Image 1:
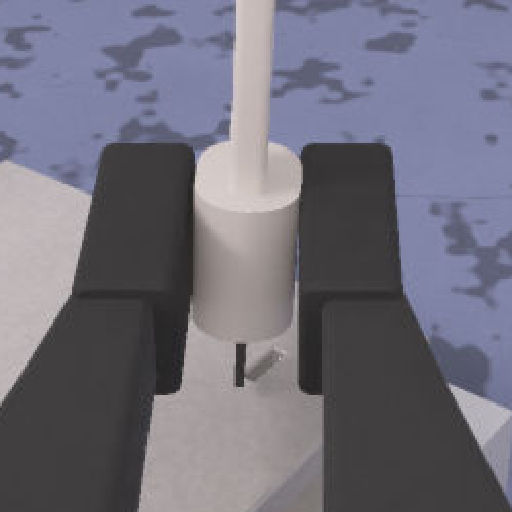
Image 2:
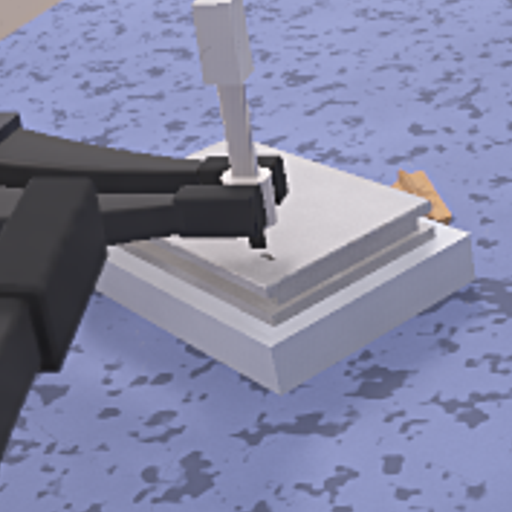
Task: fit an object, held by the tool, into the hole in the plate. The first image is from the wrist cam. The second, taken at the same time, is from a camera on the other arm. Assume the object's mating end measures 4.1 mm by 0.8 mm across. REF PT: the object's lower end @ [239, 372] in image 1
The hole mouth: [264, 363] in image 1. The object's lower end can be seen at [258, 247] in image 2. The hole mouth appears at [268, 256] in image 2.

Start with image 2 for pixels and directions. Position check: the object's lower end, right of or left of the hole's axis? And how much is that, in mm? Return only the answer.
Left, 1.7 mm

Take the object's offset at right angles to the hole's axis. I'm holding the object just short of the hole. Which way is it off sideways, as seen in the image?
Left.

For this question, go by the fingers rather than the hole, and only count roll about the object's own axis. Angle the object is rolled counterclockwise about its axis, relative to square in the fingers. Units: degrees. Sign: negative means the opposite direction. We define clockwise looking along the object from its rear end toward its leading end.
0

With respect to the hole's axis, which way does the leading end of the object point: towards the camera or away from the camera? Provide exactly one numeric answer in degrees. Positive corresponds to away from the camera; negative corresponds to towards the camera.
4

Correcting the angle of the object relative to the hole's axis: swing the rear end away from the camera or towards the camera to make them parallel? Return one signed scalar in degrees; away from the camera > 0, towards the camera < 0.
4

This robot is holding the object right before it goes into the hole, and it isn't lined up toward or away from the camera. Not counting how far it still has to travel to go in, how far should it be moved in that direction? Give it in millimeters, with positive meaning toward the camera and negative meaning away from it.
+2.8 mm

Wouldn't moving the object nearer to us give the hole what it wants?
Yes

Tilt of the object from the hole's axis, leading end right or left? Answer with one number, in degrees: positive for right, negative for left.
-1

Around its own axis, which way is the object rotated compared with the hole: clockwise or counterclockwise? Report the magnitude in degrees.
Counterclockwise, 34°
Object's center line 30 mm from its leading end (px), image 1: [254, 50]
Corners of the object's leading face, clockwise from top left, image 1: [236, 358], [245, 358], [243, 388], [234, 387]
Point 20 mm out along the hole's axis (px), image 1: [260, 167]
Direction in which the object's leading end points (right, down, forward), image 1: [-0.05, 0.87, 0.49]
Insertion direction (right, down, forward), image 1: [0.00, 0.85, 0.53]
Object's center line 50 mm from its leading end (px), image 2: [224, 50]
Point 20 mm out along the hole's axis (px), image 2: [252, 178]
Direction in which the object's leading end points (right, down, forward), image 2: [0.07, 0.88, 0.48]
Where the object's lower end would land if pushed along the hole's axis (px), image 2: [259, 252]
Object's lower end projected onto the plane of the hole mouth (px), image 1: [240, 384]

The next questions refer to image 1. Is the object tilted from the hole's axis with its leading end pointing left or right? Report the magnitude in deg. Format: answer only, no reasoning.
Left, 3°
